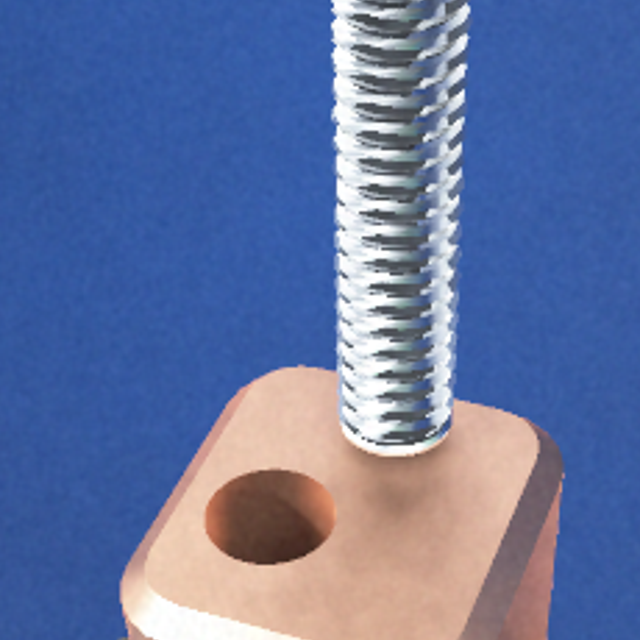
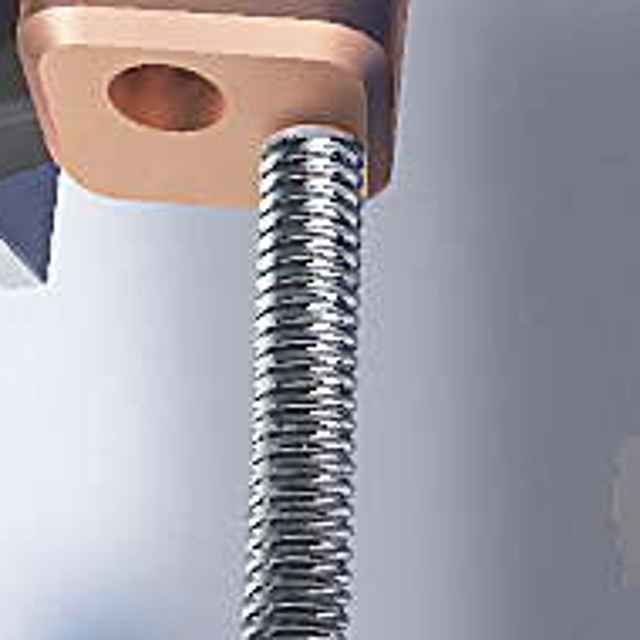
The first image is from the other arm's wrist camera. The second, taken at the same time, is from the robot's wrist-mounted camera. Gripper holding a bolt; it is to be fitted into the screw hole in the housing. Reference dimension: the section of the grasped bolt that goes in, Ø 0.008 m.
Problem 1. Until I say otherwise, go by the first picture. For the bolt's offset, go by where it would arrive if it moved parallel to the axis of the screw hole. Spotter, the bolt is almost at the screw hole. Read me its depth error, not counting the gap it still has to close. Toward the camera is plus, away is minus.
-8 mm
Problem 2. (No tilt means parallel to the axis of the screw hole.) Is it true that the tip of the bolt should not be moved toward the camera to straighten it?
Yes
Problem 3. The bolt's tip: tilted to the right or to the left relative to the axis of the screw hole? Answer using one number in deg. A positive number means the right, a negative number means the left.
-1.5
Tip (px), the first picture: [395, 423]
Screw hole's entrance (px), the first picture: [270, 515]
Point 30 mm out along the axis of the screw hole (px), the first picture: [226, 101]
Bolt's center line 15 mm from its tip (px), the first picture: [398, 232]
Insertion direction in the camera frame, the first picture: [0.01, 0.63, 0.78]
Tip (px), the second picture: [313, 149]
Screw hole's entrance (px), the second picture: [166, 99]
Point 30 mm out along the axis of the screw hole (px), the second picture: [117, 480]
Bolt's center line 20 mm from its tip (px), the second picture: [304, 394]
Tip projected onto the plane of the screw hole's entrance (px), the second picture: [313, 145]
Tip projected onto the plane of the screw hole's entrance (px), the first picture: [395, 427]
